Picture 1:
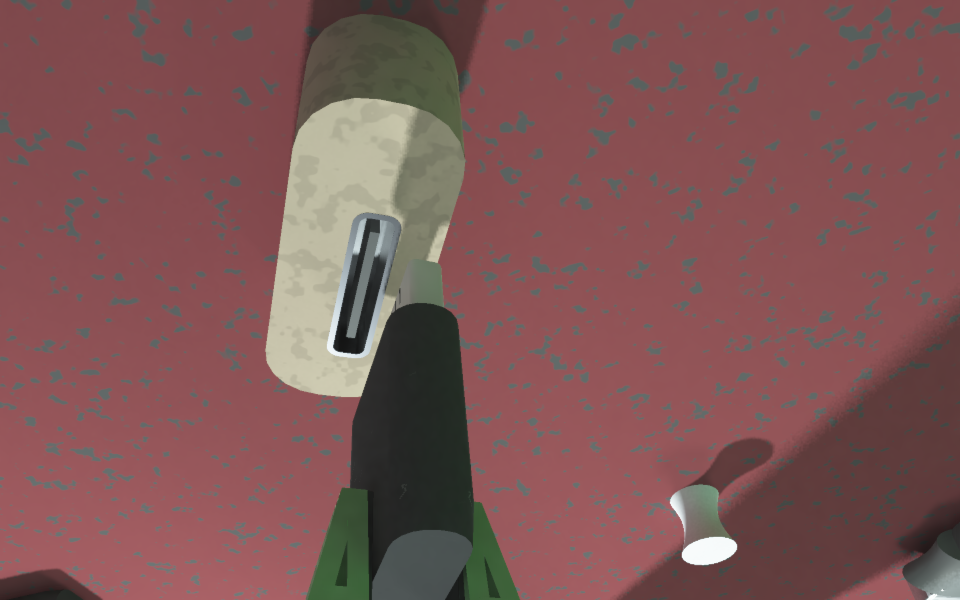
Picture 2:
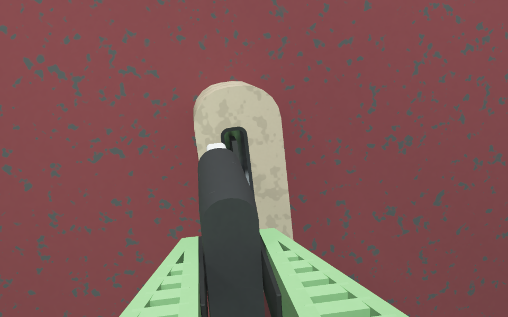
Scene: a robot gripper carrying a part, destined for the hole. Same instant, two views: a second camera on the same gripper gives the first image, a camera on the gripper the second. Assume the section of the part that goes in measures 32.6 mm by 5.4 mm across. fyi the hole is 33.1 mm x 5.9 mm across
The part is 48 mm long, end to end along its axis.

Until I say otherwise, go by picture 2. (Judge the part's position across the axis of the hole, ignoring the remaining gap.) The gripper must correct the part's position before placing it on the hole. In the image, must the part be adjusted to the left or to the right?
To the right
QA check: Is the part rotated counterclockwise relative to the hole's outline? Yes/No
No
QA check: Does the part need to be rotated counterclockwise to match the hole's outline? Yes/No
Yes
